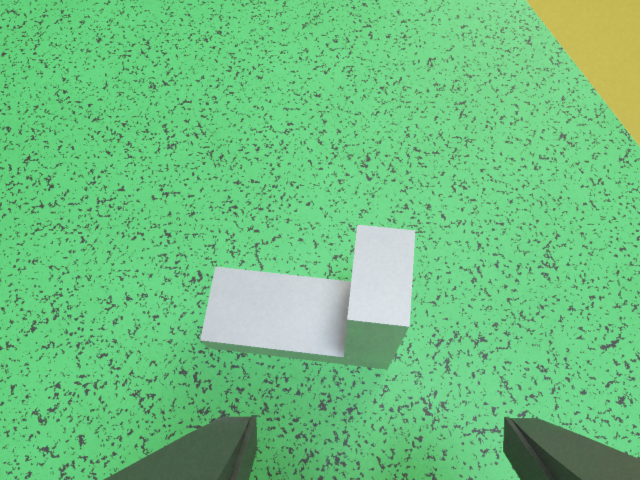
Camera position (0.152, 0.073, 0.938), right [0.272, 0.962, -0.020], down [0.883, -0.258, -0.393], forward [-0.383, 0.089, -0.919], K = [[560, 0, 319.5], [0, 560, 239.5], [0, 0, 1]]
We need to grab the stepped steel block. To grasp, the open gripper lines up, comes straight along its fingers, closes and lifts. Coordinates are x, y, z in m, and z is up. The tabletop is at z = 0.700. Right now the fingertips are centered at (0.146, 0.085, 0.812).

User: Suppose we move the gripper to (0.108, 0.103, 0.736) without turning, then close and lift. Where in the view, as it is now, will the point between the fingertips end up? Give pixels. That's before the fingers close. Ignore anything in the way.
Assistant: (375, 328)

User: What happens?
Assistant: It's held firmly, and lifts cleanly.

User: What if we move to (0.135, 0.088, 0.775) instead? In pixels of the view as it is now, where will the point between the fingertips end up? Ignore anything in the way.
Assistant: (364, 398)

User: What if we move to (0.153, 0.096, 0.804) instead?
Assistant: (431, 452)

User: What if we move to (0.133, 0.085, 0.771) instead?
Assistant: (353, 395)

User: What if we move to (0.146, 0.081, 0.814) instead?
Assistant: (358, 438)
